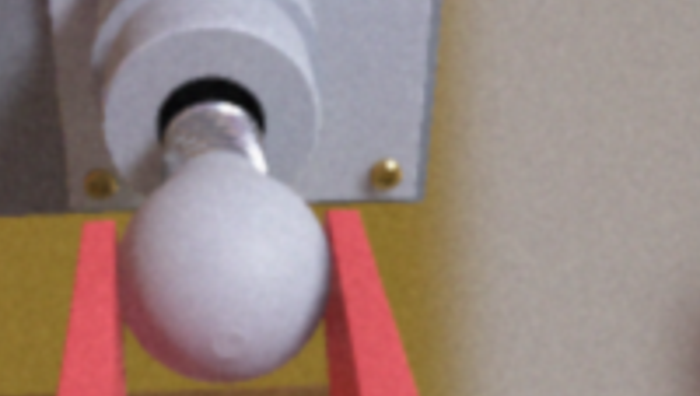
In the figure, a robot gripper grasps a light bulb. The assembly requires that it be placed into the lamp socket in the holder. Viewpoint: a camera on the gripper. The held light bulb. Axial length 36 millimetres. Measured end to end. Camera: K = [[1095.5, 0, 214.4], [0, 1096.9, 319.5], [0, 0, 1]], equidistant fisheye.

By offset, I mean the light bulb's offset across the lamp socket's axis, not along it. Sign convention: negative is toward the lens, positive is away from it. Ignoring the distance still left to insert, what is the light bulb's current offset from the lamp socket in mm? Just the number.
2

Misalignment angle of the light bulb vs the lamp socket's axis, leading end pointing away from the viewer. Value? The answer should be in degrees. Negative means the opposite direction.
0

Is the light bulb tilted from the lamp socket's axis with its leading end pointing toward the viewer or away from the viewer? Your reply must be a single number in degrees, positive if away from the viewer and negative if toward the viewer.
0

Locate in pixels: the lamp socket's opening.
[210, 125]

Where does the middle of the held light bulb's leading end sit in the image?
[212, 145]

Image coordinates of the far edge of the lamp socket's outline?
[213, 172]

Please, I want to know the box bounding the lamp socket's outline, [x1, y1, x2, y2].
[155, 75, 265, 172]

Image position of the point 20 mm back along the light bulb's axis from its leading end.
[220, 244]

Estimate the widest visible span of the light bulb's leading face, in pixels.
99

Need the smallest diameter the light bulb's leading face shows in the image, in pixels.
85

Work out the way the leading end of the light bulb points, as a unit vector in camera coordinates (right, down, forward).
[-0.04, -0.63, 0.78]

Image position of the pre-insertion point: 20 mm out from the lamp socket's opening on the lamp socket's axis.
[216, 220]

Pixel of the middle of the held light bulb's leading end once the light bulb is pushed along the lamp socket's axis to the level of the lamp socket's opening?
[211, 138]

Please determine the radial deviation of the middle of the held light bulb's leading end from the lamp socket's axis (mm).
2

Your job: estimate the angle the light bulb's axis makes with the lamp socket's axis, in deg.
1
